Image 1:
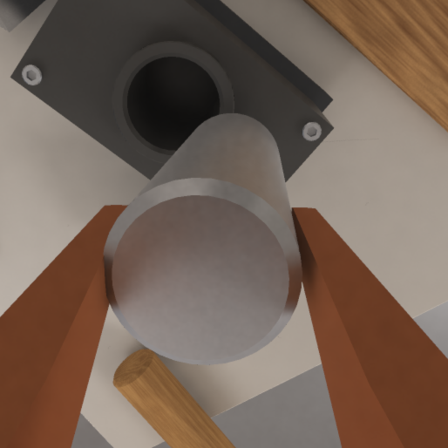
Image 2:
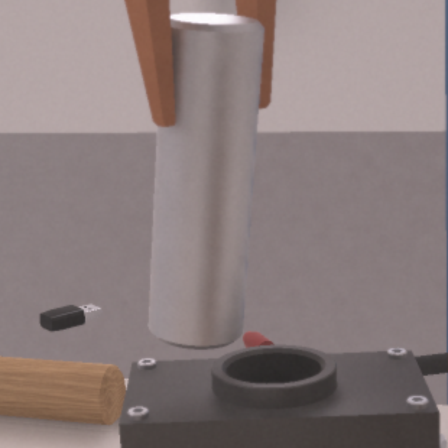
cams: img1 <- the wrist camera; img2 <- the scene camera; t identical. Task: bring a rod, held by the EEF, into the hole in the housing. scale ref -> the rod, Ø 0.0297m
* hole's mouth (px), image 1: x=173, y=105
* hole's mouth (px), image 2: x=273, y=365
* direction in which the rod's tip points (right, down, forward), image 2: [-0.04, 0.95, 0.30]
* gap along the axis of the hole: 1.15 cm
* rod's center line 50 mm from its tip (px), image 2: x=204, y=179
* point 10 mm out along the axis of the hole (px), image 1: x=170, y=112

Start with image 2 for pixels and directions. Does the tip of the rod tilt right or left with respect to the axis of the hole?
left

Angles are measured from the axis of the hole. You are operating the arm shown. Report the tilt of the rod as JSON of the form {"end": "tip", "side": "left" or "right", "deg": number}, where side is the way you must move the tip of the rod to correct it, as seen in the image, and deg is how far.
{"end": "tip", "side": "right", "deg": 6}
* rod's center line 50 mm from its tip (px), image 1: x=221, y=200
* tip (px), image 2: x=195, y=334

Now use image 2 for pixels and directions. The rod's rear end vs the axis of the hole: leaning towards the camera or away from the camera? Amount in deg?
towards, 3 degrees

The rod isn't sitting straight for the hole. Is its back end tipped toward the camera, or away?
Toward
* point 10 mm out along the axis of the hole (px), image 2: x=272, y=335
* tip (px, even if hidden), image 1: x=231, y=160
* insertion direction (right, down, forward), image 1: [0.01, -0.41, 0.91]
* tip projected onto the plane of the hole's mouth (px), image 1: x=231, y=151
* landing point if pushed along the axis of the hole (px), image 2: x=197, y=368
